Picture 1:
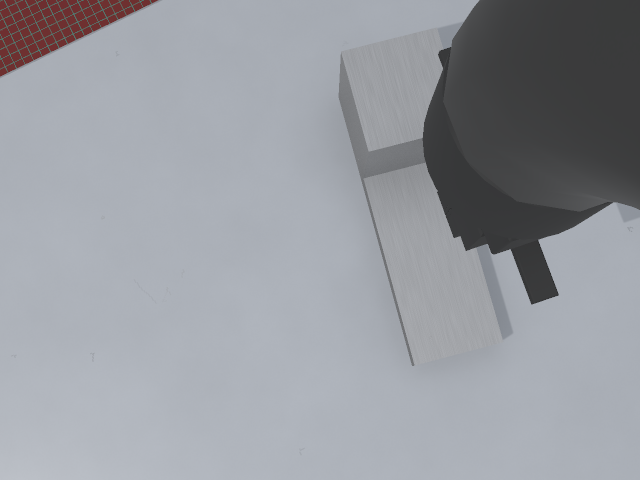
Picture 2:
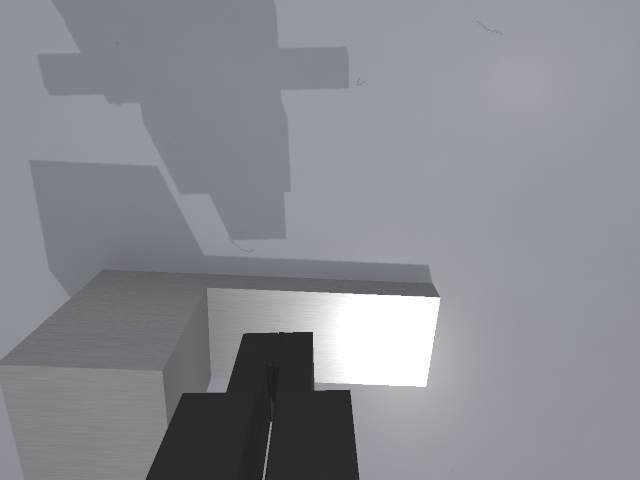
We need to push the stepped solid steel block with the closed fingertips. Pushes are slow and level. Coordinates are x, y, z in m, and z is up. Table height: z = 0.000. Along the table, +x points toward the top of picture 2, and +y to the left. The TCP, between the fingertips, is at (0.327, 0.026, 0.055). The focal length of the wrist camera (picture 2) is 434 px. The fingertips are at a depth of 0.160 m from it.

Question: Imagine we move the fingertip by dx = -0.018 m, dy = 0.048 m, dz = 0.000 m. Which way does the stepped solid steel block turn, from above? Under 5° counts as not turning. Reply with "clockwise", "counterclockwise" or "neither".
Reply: neither

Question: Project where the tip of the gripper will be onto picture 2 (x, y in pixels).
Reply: (155, 399)

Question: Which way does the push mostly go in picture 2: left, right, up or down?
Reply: left

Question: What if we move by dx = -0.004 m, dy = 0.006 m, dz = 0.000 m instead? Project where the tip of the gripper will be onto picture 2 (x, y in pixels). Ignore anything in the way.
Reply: (265, 367)
